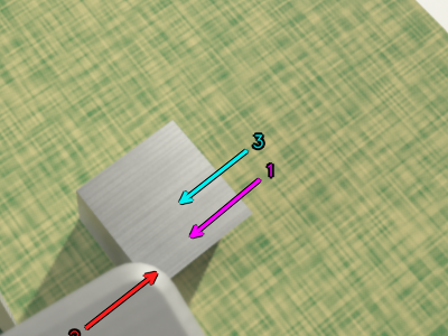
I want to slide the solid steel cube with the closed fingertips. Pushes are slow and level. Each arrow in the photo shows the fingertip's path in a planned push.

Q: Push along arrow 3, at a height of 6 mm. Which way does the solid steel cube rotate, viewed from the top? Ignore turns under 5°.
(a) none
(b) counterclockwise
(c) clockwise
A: a
